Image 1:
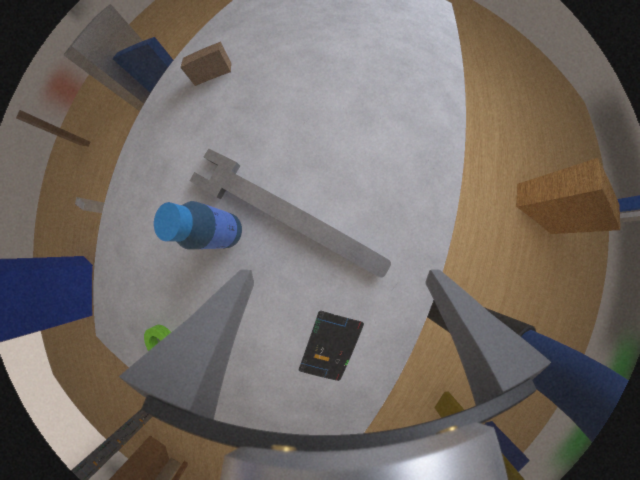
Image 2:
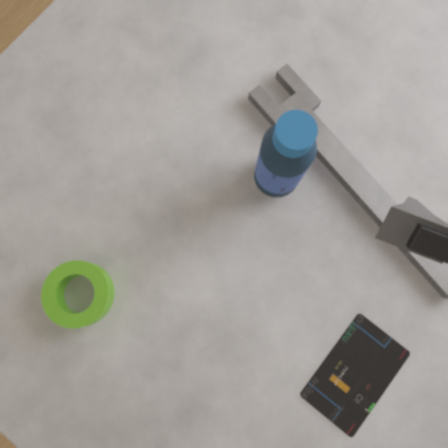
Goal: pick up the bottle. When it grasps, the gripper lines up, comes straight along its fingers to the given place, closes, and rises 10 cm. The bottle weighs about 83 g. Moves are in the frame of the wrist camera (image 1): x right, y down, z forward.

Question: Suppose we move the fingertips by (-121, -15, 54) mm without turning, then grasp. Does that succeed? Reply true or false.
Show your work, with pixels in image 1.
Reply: Open fingertips: (152, 242) and (231, 244)
Their height above the table: 76 mm
Way in: clear.
The fingers overlap it by 7 mm from their tips.
They meet a corner or a slope.
That's too steep for friction to hold.
Answer: false

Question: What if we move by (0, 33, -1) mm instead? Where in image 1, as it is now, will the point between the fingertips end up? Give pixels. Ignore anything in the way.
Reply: (342, 342)

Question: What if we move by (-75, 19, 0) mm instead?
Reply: (199, 308)

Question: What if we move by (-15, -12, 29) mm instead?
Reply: (312, 249)

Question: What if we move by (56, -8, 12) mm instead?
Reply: (436, 256)

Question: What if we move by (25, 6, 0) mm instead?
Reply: (394, 289)

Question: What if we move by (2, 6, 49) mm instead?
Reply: (338, 274)

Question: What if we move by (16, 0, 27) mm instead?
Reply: (365, 269)

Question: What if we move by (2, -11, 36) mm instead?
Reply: (341, 251)
